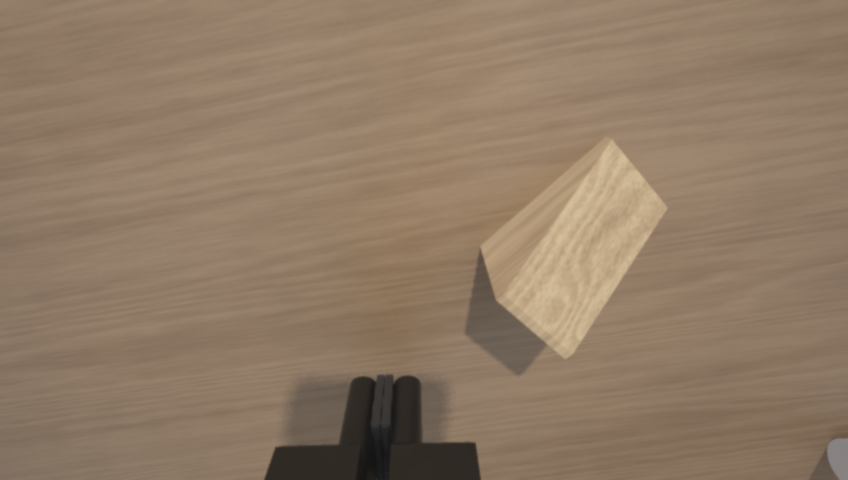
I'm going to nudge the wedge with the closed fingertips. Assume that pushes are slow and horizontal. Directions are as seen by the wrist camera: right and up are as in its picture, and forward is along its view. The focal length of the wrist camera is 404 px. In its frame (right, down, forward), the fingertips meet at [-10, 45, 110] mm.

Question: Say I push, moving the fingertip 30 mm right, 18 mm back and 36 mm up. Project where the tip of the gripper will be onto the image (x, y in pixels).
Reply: [513, 278]

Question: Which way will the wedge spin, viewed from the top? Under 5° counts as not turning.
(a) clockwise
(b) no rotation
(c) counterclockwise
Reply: a

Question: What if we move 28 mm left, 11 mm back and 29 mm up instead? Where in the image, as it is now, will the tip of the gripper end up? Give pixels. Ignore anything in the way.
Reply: [267, 304]

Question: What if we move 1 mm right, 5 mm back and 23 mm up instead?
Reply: [391, 322]

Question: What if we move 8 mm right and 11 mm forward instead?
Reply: [417, 388]

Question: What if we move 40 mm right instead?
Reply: [533, 403]

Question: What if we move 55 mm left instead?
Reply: [185, 403]
